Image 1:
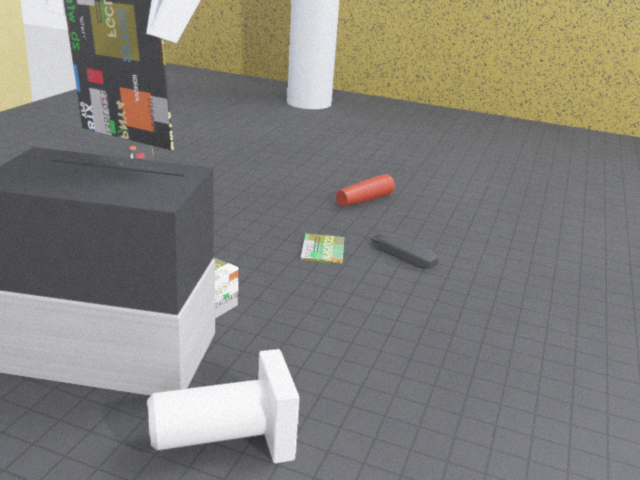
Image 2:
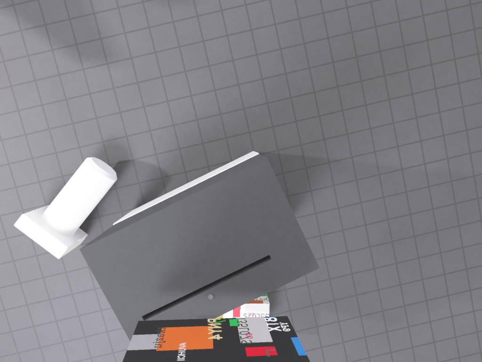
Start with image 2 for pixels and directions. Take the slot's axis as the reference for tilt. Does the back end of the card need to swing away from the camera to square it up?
Yes
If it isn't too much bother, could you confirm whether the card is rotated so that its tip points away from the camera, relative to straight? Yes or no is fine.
Yes
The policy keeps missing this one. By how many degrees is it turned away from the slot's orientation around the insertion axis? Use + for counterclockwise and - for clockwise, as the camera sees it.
-26°
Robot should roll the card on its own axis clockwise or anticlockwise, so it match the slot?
anticlockwise
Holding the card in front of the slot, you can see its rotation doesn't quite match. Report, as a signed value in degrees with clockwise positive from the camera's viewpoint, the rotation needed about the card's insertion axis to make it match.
-26 degrees
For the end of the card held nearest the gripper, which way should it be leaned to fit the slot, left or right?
left
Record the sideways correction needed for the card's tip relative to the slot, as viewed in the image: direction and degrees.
Right, 3°
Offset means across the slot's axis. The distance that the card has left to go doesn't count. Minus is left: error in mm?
4.2 mm
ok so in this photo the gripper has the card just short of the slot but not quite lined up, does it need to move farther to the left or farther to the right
farther to the left
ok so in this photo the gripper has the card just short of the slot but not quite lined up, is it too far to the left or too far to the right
too far to the right
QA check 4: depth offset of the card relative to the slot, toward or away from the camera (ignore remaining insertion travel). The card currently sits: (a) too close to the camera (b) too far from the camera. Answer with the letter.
b
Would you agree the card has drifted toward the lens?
No
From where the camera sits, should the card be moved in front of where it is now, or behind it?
in front
